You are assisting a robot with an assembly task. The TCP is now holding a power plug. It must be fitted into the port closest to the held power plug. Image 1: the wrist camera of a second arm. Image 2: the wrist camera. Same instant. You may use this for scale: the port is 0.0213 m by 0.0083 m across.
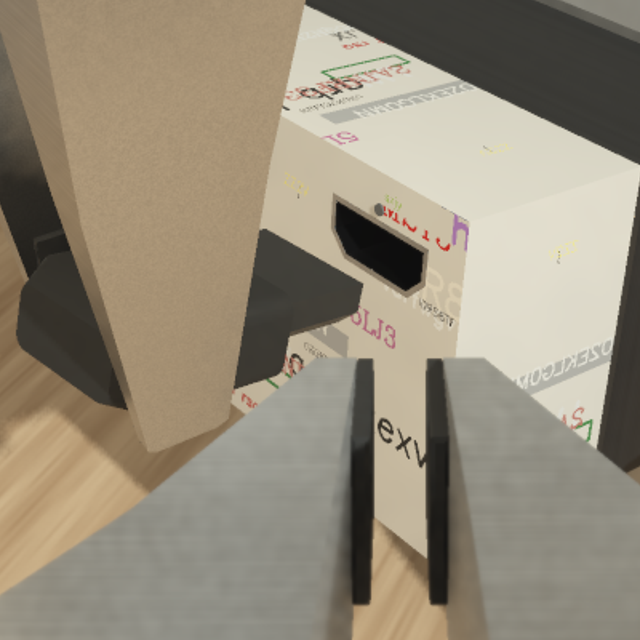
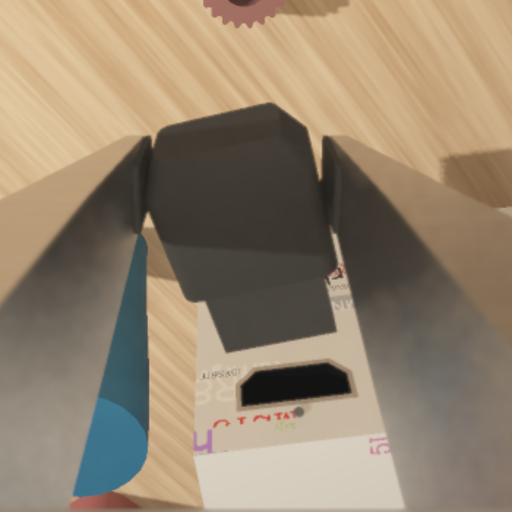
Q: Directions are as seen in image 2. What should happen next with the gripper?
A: Tilt the power plug's back end 7.3° right and 8.4° to the far side, pivoting on its tip. Shift the power plug 1.5 mm right. Then slide it straight in.
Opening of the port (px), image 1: (377, 249)
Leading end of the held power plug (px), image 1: (310, 278)
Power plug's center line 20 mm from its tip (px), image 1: (211, 304)
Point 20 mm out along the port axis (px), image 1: (273, 282)
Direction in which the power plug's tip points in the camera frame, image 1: [0.65, -0.18, 0.74]
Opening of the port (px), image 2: (294, 383)
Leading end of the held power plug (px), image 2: (279, 326)
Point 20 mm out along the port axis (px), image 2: (285, 302)
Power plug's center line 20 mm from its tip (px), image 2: (255, 251)
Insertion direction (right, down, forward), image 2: [0.12, 0.92, 0.38]
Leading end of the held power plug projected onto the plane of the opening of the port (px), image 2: (286, 382)
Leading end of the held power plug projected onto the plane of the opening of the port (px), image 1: (383, 254)

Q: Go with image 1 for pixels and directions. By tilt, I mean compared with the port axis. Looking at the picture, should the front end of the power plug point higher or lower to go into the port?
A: higher

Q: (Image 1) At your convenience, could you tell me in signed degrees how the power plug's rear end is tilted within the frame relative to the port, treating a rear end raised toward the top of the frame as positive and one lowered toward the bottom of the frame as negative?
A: +2.4°
